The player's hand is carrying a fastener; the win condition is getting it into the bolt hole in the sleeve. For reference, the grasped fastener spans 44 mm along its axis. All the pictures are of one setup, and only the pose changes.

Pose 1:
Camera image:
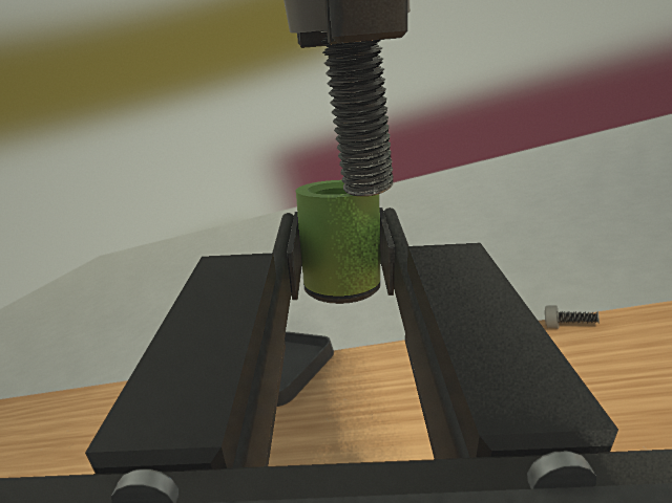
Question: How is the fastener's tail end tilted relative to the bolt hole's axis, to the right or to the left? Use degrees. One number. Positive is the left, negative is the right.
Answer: 5.5

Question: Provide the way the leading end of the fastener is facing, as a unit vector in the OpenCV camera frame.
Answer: [0.15, 0.84, 0.53]

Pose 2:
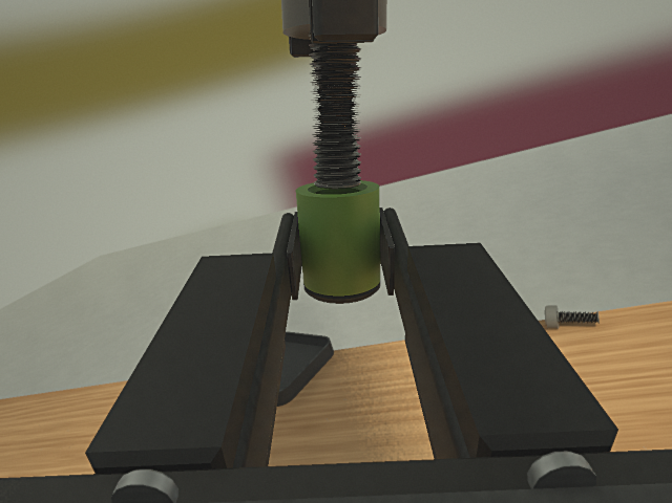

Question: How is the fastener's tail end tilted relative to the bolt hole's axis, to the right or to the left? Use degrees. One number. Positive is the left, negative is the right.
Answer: -1.8

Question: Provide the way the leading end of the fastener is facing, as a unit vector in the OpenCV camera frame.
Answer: [0.02, 0.94, 0.33]

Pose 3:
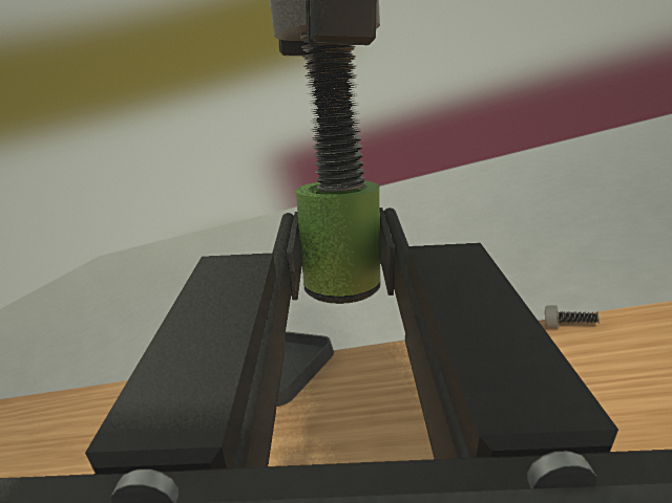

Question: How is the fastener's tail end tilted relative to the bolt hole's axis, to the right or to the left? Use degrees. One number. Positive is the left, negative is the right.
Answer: 2.5

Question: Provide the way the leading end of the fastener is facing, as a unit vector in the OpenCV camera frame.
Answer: [0.09, 0.94, 0.33]

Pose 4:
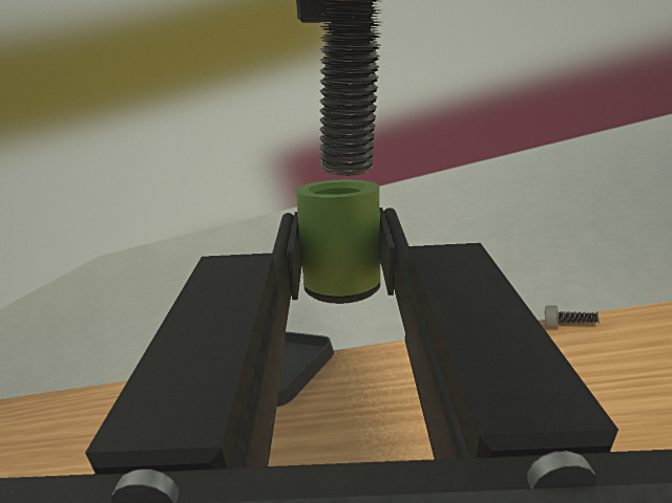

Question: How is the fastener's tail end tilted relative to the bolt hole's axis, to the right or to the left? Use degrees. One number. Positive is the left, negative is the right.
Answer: -4.1

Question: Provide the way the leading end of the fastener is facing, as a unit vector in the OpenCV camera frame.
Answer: [-0.02, 0.85, 0.52]

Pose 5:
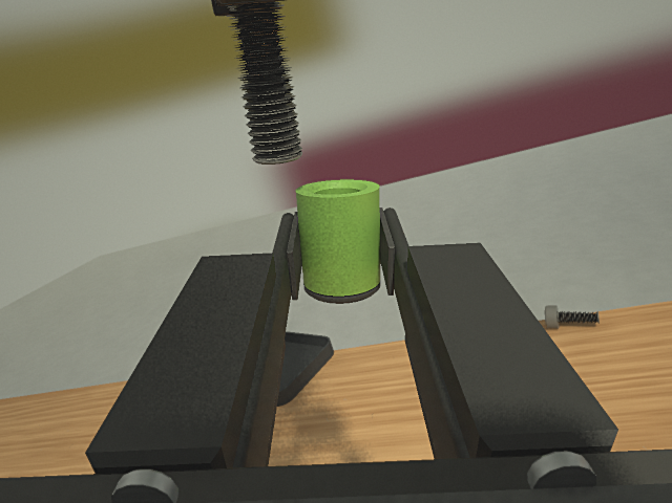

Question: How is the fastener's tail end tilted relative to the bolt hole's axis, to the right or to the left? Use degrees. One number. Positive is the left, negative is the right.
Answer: 2.7

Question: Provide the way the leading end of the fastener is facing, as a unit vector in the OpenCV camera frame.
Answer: [0.09, 0.89, 0.46]

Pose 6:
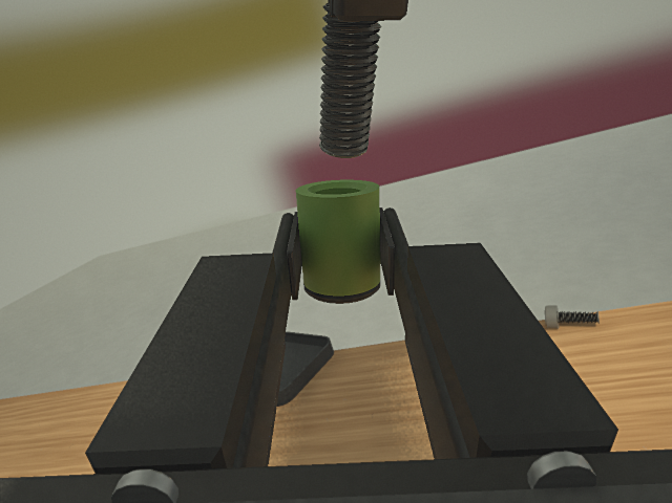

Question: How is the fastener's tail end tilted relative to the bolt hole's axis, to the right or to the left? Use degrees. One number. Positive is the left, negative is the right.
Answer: -5.6

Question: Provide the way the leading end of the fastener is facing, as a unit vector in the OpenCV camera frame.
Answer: [-0.05, 0.76, 0.64]

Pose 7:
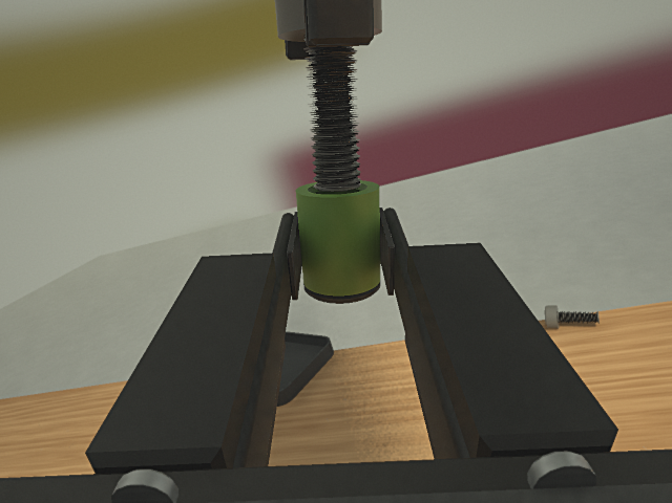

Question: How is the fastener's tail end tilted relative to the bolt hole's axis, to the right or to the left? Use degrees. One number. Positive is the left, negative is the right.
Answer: 0.0

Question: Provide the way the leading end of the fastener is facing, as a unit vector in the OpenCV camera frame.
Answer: [0.05, 0.94, 0.35]

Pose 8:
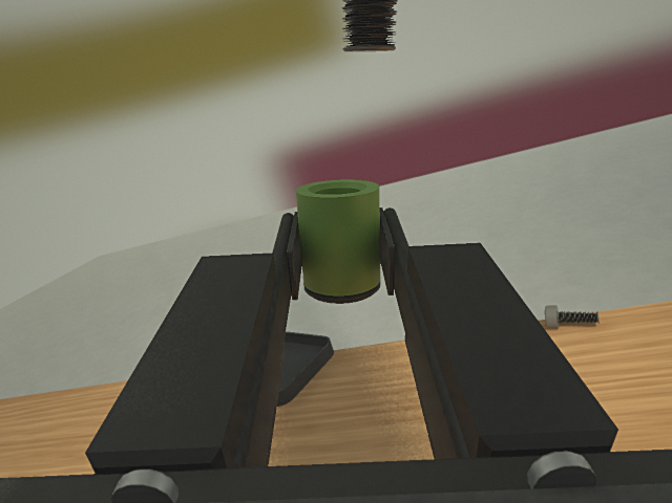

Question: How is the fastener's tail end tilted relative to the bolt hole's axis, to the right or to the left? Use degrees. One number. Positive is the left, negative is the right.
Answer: -1.6

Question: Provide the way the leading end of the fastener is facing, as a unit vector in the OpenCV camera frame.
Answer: [0.02, 0.91, 0.41]
